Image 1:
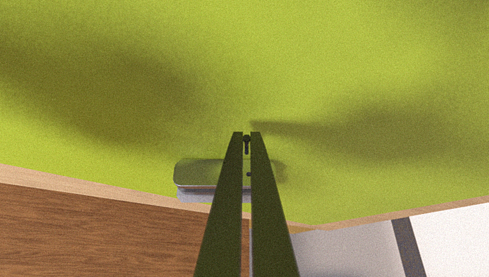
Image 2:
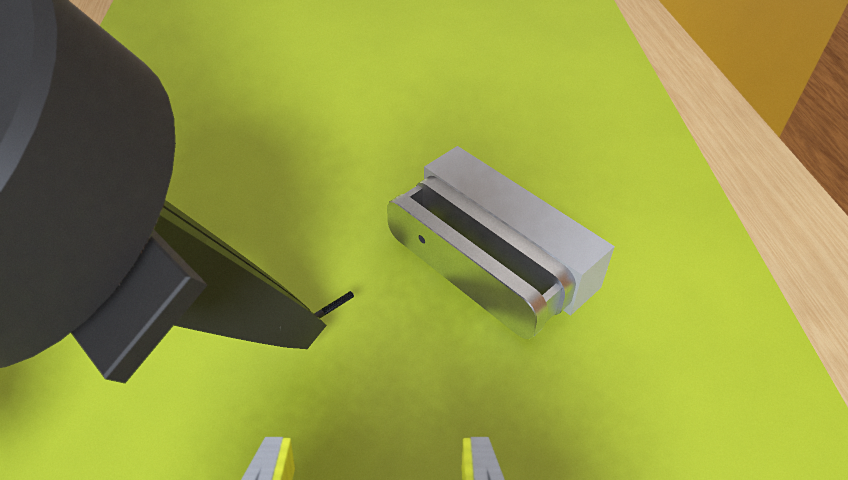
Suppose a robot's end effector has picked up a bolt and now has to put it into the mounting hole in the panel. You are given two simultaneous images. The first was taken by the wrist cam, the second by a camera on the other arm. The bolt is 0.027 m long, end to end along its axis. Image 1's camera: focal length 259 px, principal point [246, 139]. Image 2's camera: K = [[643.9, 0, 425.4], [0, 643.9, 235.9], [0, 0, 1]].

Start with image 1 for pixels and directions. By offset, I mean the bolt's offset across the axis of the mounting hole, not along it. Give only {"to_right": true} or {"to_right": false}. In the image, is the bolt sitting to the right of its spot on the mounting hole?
{"to_right": false}
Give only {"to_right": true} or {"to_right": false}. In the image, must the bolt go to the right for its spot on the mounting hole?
{"to_right": true}
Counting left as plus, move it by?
-2.3 mm
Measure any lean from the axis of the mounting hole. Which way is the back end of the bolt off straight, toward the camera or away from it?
Toward the camera, by 6°.
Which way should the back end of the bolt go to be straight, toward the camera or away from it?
Away from the camera, by 6°.
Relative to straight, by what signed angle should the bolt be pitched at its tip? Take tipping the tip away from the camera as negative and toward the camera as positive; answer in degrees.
+6°
